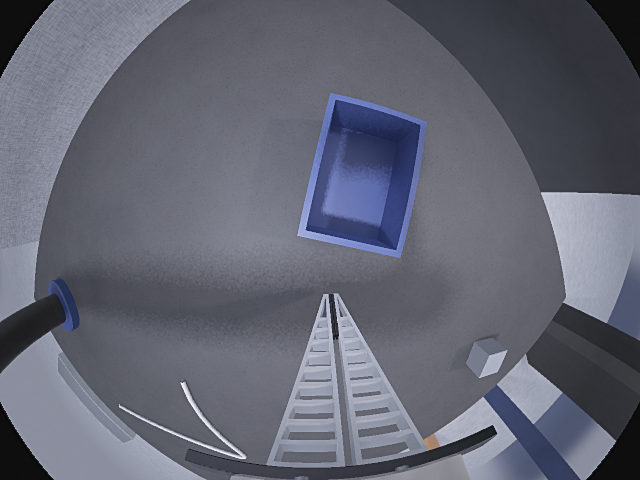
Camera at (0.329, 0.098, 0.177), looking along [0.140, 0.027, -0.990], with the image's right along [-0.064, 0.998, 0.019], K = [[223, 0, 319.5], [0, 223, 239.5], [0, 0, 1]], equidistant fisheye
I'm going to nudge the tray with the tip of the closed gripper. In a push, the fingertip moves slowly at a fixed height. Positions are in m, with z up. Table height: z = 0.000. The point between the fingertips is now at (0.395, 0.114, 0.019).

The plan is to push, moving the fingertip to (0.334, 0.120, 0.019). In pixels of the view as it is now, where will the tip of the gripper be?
(346, 217)

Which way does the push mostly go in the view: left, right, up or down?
up

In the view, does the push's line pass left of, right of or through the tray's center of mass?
Through it

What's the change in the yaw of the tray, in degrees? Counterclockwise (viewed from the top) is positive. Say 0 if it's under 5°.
0

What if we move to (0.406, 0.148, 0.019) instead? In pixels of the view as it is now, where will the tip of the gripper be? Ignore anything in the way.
(372, 310)

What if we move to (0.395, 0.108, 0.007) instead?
(322, 290)

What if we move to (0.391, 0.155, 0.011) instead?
(380, 289)

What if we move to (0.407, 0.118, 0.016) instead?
(335, 309)

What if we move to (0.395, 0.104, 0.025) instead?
(318, 299)

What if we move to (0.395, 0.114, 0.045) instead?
(333, 312)

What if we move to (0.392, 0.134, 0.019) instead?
(358, 293)
